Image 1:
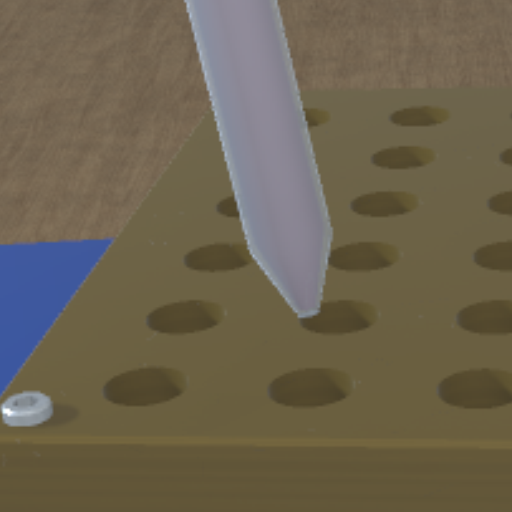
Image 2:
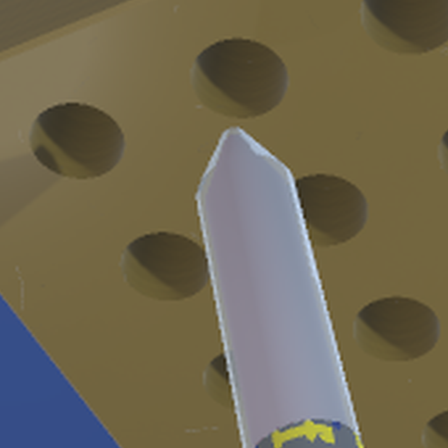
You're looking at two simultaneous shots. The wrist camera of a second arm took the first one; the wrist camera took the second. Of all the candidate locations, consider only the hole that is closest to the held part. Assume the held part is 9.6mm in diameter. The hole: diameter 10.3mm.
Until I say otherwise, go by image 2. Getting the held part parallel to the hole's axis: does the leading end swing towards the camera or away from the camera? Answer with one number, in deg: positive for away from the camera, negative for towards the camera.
0
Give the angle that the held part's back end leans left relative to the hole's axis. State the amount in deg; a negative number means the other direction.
-13
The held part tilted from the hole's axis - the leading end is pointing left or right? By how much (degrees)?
left, 13°
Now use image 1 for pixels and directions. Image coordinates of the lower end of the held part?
[308, 314]
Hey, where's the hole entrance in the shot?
[311, 387]
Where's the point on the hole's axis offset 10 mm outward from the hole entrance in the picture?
[304, 308]
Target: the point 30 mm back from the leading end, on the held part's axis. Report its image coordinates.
[244, 55]
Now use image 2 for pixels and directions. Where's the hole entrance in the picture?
[239, 79]
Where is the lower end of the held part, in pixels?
[233, 137]
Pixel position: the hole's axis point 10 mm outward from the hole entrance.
[231, 136]
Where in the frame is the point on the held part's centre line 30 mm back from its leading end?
[281, 352]
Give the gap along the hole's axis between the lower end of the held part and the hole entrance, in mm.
9 mm
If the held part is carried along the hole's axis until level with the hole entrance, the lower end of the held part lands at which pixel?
[240, 85]
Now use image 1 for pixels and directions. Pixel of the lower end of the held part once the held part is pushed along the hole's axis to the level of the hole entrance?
[315, 384]
